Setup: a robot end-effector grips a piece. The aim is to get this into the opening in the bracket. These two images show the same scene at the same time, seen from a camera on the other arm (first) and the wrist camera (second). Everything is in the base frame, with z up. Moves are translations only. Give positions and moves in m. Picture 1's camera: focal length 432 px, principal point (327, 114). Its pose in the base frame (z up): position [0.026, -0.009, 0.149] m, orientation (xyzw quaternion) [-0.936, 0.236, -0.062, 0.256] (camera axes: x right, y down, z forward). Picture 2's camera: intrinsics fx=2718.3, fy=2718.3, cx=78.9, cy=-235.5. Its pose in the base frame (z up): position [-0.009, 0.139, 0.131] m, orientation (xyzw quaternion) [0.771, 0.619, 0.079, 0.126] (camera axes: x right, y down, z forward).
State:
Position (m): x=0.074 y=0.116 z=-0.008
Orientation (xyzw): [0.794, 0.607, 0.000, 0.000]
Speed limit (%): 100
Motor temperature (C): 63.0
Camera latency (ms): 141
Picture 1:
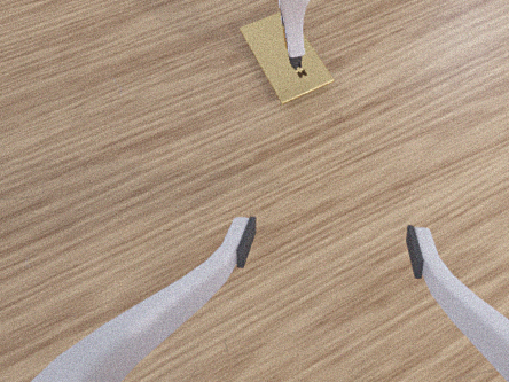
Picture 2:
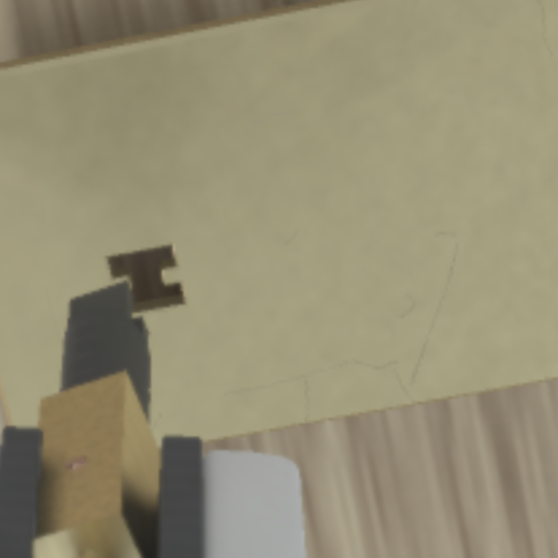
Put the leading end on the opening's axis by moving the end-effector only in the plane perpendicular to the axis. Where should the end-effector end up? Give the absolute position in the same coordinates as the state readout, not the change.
x=0.077 y=0.118 z=-0.008
